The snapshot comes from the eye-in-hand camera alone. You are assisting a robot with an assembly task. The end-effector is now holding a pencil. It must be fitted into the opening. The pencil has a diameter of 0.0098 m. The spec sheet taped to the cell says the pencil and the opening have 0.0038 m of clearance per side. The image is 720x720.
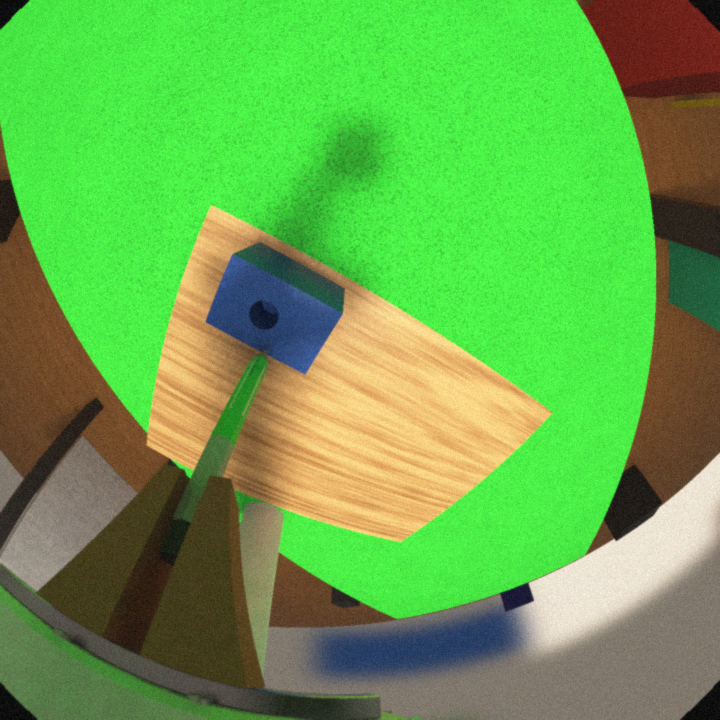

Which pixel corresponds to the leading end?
(266, 349)

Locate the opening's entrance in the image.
(263, 315)

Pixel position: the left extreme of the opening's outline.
(249, 316)

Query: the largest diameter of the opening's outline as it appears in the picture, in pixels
31 px

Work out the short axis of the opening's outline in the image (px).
28 px

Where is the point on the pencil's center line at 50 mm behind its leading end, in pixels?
(240, 401)

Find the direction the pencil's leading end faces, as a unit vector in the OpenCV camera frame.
[-0.03, -0.47, 0.88]

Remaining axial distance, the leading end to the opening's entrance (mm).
4 mm

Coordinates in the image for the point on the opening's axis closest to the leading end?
(261, 318)

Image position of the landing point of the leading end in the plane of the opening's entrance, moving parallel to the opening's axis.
(268, 345)

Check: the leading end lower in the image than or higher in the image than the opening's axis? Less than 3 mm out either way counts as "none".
lower

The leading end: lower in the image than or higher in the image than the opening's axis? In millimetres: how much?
lower, 19 mm
